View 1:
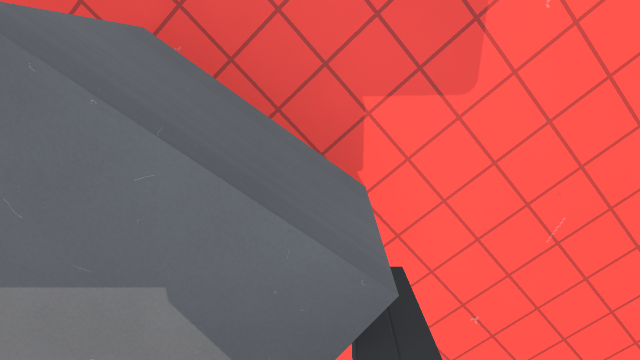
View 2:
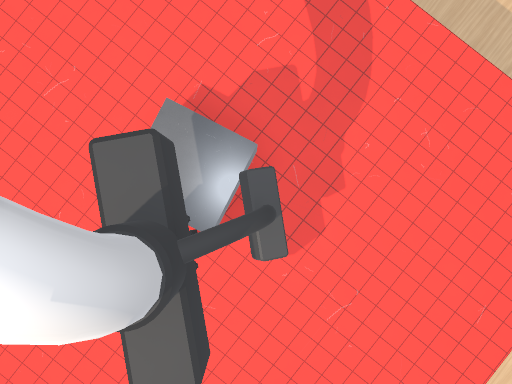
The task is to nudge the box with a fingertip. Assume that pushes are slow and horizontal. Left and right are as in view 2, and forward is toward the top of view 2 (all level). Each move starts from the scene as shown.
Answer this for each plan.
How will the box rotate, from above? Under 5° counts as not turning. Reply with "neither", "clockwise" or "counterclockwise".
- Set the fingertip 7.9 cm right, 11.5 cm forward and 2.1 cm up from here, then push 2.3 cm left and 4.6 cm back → clockwise
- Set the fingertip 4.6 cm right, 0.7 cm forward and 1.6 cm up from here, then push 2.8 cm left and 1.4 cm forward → clockwise
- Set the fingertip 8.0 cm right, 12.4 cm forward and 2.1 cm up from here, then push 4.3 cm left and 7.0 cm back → clockwise
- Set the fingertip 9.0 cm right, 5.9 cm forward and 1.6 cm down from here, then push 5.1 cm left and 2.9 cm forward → counterclockwise
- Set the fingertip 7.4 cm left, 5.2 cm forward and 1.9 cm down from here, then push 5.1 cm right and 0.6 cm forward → counterclockwise
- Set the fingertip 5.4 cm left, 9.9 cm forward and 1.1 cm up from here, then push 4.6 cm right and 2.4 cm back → neither
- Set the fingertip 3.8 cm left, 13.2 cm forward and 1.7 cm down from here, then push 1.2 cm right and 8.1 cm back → counterclockwise
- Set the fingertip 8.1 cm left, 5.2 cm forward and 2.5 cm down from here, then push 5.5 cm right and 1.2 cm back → counterclockwise
